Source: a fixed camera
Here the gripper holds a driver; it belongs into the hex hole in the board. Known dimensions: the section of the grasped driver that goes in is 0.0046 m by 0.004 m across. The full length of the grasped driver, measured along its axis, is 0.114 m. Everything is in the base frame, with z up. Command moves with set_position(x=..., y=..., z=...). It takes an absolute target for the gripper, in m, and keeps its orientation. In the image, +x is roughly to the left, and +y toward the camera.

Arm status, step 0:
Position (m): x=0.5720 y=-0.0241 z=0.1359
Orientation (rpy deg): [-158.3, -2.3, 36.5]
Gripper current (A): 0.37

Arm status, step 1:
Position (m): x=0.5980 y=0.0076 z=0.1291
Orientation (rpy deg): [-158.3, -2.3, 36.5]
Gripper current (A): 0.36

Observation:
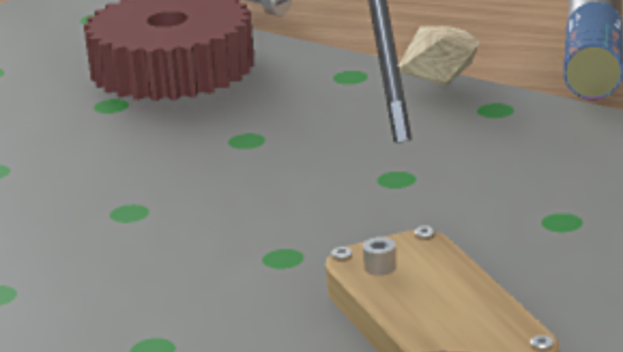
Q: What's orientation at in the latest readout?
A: [-158.3, -2.3, 36.5]
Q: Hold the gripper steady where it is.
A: set_position(x=0.5980, y=0.0076, z=0.1291)
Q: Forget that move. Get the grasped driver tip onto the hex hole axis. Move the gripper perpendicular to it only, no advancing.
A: set_position(x=0.6043, y=0.0136, z=0.1291)
